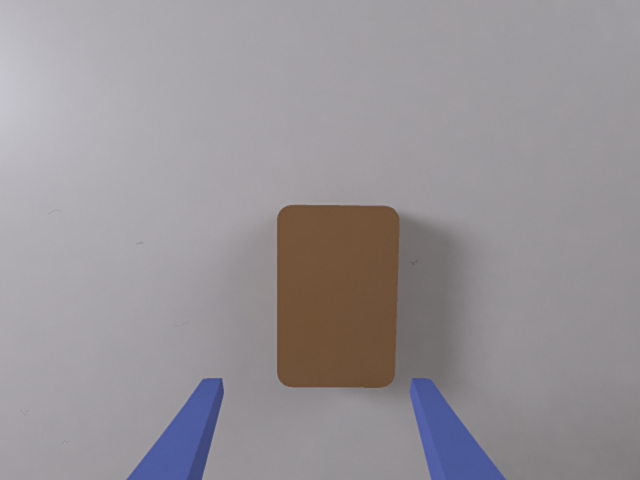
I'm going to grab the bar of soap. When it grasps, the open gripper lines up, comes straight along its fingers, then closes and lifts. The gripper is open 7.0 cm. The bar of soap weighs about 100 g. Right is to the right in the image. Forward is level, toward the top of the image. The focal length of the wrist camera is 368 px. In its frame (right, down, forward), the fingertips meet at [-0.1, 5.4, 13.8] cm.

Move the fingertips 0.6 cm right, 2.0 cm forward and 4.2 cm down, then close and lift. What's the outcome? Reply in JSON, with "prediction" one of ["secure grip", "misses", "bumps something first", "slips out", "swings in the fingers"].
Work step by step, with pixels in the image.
Open fingertips: [257, 303] and [402, 303]
Their height above the table: 2.2 cm
Way in: clear.
The fingers overlap it by 0.5 cm from their tips.
Width at the pads: 5.6 cm
Once gripped, the pads press on it head-on.
Weight: about 100 g
Center of mass: [335, 292]
The pads can hold that.
Answer: {"prediction": "secure grip"}

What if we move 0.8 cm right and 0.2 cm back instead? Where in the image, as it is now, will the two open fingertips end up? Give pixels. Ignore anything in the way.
[244, 388] and [431, 388]

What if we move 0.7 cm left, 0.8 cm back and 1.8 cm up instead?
[188, 435] and [403, 435]

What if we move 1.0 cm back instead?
[223, 410] and [409, 410]

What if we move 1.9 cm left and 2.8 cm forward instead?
[168, 312] and [359, 312]
